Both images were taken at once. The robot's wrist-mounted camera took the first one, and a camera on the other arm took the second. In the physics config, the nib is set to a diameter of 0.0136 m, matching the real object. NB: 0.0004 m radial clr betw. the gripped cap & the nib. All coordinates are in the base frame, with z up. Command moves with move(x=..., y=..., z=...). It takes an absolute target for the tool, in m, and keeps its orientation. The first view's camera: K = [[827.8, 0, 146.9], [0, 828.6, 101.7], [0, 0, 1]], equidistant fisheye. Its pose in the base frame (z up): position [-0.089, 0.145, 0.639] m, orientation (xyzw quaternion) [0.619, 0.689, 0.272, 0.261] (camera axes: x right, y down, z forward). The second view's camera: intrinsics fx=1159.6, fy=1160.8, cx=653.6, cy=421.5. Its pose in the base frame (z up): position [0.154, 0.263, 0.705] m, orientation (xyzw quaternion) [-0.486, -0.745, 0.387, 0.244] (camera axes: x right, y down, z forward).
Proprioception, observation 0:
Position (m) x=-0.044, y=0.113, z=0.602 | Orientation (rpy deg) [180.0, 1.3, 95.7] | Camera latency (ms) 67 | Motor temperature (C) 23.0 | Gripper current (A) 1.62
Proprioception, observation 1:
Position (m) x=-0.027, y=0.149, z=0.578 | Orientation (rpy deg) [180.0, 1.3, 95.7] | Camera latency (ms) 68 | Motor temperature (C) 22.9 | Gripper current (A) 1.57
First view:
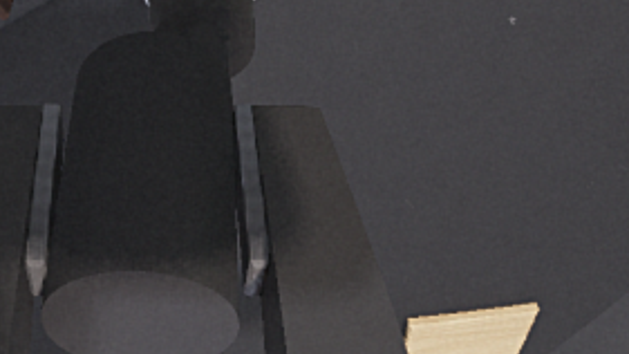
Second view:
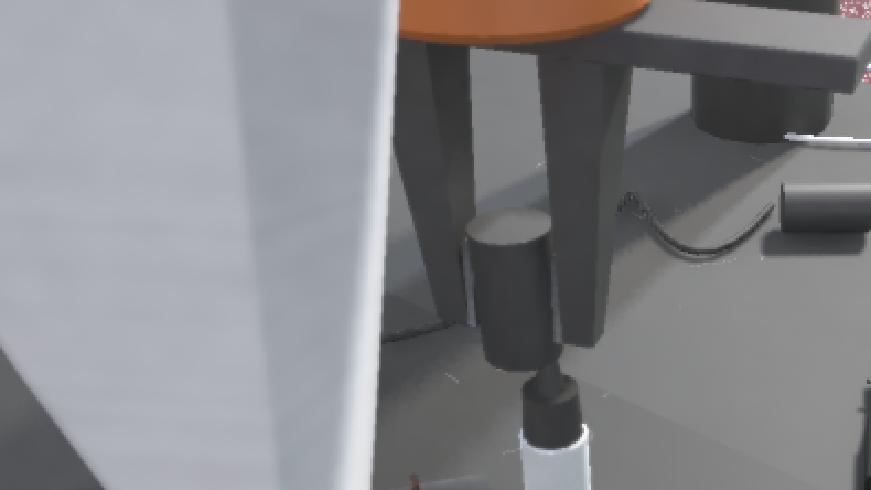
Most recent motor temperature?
22.9 C
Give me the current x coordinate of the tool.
-0.027
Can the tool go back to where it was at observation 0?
move(x=-0.044, y=0.113, z=0.602)
